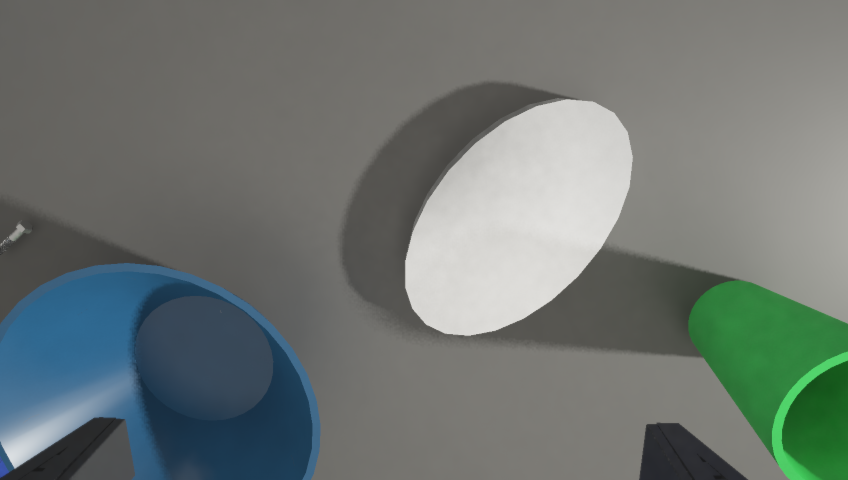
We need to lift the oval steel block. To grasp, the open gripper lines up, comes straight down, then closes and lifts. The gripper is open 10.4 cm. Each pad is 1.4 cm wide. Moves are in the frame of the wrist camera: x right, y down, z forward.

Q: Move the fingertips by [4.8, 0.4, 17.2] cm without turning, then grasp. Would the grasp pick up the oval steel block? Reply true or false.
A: false

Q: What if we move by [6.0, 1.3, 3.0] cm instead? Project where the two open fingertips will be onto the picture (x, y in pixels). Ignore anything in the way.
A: [424, 450] and [828, 455]

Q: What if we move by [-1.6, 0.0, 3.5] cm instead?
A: [139, 397] and [527, 401]

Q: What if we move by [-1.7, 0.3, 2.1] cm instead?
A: [106, 424] and [534, 429]

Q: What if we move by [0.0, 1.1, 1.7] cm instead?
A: [170, 464] and [612, 469]
